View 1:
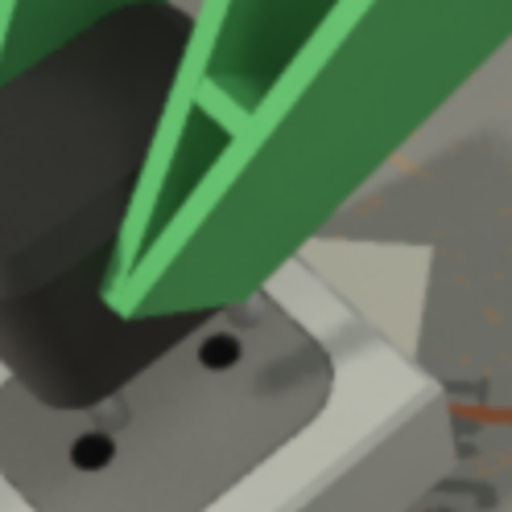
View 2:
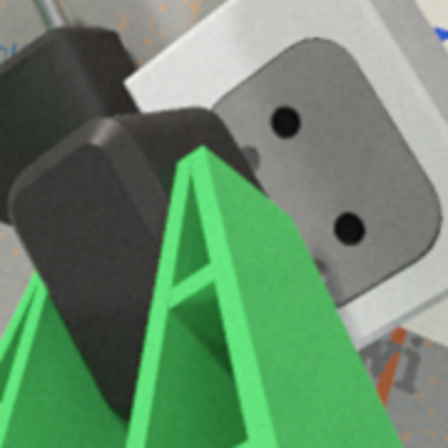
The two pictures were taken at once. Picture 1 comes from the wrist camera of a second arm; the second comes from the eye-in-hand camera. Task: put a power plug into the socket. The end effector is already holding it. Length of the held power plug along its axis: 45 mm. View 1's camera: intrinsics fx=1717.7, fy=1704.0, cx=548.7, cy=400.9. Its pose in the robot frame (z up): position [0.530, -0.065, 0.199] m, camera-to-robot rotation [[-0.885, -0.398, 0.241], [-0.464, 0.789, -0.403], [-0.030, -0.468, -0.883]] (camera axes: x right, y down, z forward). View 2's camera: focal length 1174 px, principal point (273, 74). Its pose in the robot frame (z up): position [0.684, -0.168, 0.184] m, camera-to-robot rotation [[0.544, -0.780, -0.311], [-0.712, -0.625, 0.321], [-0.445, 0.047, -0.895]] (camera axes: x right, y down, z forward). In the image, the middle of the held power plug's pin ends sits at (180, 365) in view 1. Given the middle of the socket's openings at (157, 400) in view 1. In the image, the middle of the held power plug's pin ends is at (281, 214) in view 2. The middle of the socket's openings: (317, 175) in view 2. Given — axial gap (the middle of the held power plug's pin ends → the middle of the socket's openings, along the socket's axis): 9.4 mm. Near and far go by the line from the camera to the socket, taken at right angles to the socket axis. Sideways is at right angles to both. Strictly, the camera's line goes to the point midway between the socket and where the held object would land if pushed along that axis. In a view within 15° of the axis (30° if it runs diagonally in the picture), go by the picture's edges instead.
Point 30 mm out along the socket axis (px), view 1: (89, 264)
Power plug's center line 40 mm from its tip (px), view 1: (85, 156)
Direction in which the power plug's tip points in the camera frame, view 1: [0.03, 0.47, 0.88]
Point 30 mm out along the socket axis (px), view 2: (221, 203)
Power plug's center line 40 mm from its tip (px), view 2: (129, 267)
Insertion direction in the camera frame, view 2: [0.44, -0.05, 0.89]
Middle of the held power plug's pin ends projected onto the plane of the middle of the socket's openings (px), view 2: (308, 205)
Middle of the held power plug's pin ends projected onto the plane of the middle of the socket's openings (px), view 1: (198, 404)
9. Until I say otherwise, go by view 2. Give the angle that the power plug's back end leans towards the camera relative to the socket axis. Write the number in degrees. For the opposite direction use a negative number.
0
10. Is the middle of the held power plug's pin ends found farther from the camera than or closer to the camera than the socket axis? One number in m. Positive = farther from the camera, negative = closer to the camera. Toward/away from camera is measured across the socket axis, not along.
+0.0030
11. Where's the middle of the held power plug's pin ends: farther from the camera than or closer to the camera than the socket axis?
Farther
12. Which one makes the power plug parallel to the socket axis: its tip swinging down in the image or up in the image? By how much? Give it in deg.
0°
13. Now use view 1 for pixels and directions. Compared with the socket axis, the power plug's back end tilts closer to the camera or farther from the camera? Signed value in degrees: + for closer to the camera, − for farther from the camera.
0
